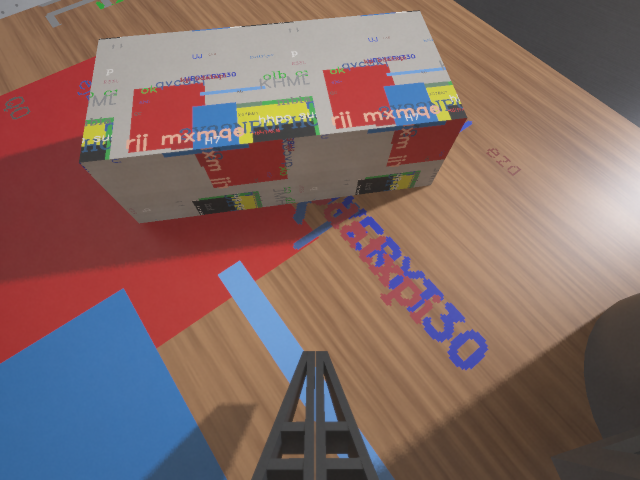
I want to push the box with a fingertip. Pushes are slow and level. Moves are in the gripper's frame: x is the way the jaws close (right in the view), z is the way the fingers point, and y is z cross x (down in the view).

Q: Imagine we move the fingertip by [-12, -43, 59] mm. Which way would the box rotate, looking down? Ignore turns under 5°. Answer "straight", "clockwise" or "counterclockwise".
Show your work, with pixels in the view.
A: The push goes from [315, 356] to [282, 139].
In the view, it goes mostly up.
The center of mass is at [278, 117]. Projected to the push's height, it's at [278, 122].
The push's line passes through the center of mass.
Pushing up, through the center of mass, slides it with almost no turn.
Answer: straight
